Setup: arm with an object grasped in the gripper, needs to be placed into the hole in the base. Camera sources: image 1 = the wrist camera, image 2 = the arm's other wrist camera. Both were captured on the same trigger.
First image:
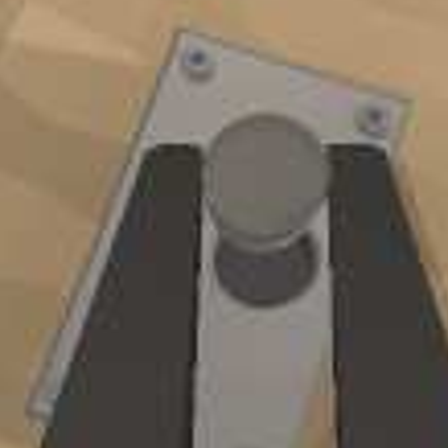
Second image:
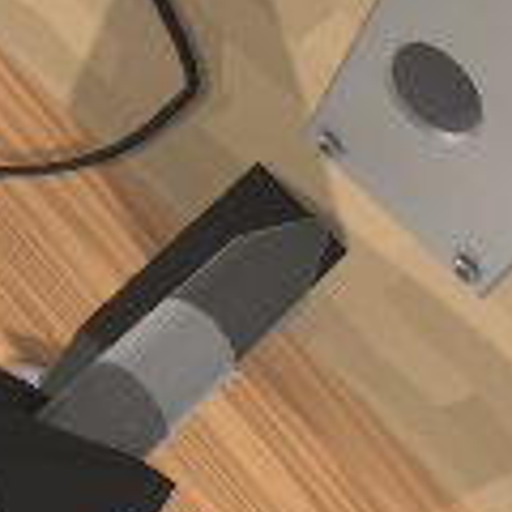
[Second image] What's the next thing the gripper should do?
Swing the object's rear end 3° further from the camera, pivoting on its tip. Shift the object 3 mm toward the top of the picture and 3 mm nearer to the camera. Then slide it straight in.
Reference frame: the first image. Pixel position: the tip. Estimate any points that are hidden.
(258, 212)
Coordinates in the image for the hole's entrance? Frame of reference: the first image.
(264, 259)
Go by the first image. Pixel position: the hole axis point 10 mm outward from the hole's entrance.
(265, 253)
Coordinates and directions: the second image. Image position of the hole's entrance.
(431, 92)
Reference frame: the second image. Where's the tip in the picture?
(319, 227)
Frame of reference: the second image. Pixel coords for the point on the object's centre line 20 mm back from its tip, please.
(228, 310)
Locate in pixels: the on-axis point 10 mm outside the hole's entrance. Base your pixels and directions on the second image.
(393, 128)
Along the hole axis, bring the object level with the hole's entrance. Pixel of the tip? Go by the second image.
(436, 113)
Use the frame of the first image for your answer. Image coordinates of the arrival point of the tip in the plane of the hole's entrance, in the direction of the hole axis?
(256, 236)
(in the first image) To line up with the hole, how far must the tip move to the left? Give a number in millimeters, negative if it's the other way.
-1
